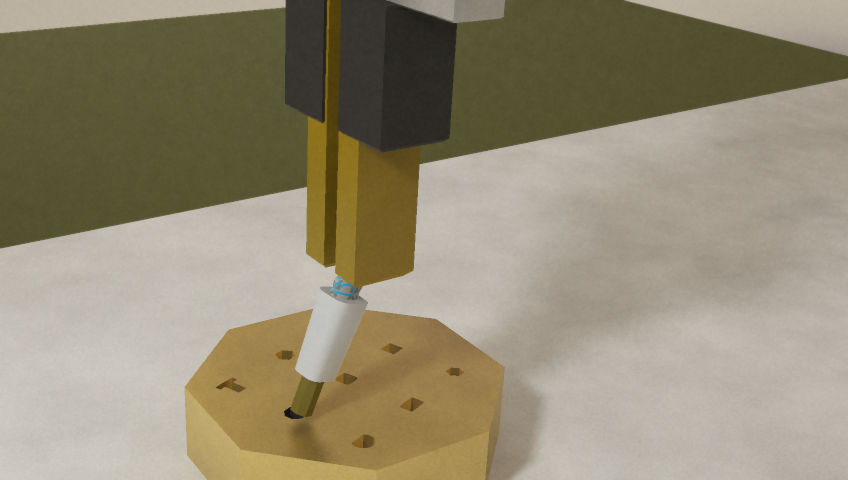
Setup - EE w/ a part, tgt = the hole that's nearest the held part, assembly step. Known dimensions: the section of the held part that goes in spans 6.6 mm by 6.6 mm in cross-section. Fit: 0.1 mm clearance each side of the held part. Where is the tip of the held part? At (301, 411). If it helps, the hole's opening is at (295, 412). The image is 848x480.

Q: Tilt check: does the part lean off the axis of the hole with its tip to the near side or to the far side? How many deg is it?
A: Near side, 9 degrees
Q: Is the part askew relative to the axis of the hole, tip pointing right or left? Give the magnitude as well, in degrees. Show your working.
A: Tip at (301, 411)
30 mm back along its center line: (335, 319)
If it were straight, that would be at (301, 320)
The difference has a component of 33.5 px right
At about 3.5 px/mm, that's 33.5 / 3.5 = 9.6 mm
Its rear end leans asin(9.6 / 30) = 19° that way, so its tip points left
Answer: Left, 19 degrees
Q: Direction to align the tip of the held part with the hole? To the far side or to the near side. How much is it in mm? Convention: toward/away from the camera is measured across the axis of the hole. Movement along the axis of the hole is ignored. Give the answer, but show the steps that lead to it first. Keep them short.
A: Tip at (301, 411), hole at (295, 412)
Gap along the axis ≈ 2.9 mm
Pushed straight in, it lands at (301, 420)
Its miss has a component of 7.3 px to the near side
Scale that way ≈ 1.82 px/mm
Offset = 7.3 / 1.82 = 4.0 mm
Answer: Far side, 4.0 mm
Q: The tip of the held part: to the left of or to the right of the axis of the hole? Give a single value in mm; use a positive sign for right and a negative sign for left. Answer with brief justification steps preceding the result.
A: Tip at (301, 411), hole at (295, 412)
Gap along the axis ≈ 2.9 mm
Pushed straight in, it lands at (301, 420)
Its miss has a component of 5.3 px right
Scale that way ≈ 3.39 px/mm
Offset = 5.3 / 3.39 = 1.6 mm
Answer: 1.6
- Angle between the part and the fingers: 20 degrees
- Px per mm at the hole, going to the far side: 1.8
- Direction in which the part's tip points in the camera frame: [-0.35, 0.92, 0.20]
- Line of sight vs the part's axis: 68 degrees
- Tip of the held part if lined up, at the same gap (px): (295, 404)
